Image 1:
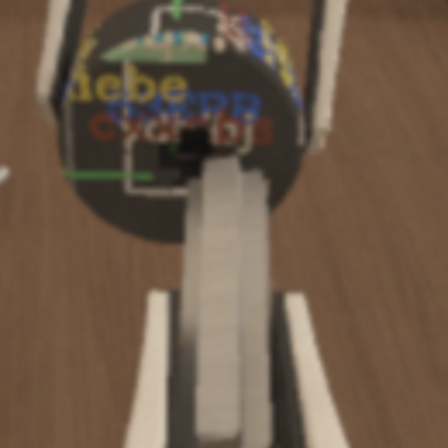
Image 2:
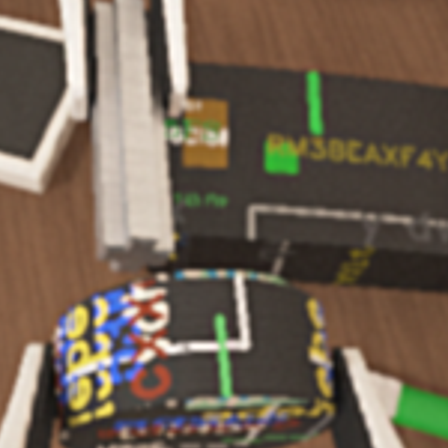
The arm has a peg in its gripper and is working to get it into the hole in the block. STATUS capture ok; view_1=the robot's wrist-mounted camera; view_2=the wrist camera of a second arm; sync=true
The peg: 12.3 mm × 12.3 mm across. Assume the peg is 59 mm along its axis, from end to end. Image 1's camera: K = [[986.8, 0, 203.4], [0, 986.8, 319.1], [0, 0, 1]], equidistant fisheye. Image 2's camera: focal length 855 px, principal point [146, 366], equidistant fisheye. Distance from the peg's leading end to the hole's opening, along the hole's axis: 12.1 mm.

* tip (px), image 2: [135, 258]
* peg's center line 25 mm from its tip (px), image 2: [128, 141]
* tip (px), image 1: [227, 185]
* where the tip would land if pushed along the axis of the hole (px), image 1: [226, 148]
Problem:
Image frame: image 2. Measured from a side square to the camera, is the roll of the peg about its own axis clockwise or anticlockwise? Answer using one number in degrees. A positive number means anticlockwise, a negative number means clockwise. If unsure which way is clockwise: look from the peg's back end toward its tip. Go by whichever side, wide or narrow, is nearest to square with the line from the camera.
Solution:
17.4
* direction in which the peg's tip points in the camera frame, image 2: [0.06, 0.93, -0.35]
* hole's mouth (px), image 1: [193, 159]
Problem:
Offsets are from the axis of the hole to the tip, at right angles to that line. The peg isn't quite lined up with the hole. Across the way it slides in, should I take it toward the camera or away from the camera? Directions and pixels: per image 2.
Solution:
away
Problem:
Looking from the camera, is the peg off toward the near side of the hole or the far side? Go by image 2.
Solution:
Near side
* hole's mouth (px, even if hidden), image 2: [172, 327]
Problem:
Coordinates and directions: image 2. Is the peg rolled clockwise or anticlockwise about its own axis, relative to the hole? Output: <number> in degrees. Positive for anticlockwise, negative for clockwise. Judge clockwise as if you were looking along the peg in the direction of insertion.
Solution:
13.1
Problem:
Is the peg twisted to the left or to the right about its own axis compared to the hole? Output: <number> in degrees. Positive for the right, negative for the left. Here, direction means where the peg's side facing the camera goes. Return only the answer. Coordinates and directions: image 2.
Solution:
13.1
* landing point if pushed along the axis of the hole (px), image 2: [139, 323]
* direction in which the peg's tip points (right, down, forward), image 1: [0.02, -0.70, 0.71]
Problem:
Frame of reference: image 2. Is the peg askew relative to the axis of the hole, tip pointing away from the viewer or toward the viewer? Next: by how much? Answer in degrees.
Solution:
3.5 degrees toward
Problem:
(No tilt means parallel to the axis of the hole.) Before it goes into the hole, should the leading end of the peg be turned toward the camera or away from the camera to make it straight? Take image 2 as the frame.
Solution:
away
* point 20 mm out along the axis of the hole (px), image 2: [164, 223]
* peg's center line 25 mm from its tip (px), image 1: [227, 284]
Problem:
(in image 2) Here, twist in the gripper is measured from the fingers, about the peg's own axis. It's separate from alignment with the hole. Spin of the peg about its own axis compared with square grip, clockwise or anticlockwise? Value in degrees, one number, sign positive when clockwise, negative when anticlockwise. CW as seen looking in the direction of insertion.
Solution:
-13.2
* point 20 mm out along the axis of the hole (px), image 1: [191, 223]
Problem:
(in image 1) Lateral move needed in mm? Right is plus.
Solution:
-5.9 mm
